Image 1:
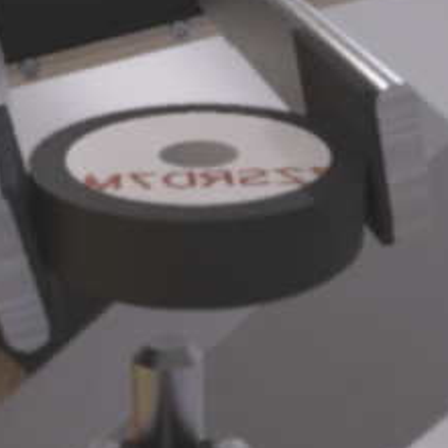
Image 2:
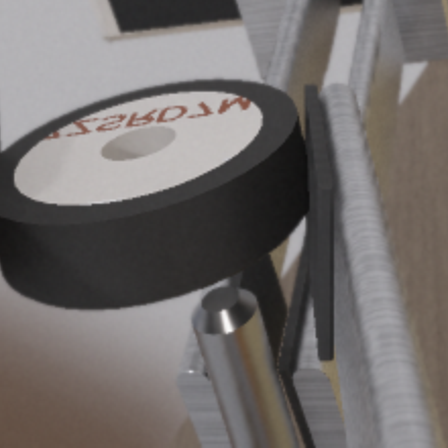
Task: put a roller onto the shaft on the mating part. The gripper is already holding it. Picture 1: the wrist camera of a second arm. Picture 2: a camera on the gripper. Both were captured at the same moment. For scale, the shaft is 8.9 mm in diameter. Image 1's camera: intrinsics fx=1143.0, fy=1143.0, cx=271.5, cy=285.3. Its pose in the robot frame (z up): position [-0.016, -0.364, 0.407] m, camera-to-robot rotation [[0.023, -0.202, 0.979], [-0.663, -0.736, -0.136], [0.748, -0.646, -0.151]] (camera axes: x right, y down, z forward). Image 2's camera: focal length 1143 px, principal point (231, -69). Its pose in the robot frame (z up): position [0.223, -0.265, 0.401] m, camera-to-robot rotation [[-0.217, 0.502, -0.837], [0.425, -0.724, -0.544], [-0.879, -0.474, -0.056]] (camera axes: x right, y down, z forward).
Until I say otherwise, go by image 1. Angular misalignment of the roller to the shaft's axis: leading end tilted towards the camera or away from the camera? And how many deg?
7° away

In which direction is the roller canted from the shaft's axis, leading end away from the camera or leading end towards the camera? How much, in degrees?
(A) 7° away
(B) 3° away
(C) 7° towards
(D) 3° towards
A

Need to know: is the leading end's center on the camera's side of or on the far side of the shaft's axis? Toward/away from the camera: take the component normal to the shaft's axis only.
far side

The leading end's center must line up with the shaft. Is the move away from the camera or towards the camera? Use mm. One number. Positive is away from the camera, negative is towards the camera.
-1
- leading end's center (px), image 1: (200, 238)
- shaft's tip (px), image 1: (166, 342)
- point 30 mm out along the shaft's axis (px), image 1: (161, 105)
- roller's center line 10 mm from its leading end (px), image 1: (199, 162)
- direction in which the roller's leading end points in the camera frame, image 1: [-0.01, 0.89, 0.45]
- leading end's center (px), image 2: (158, 223)
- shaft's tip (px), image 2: (220, 298)
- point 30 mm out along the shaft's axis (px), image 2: (158, 97)
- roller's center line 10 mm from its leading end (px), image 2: (140, 150)
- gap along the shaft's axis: 13 mm
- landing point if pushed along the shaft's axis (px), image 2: (186, 308)
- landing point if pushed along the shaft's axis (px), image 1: (201, 338)
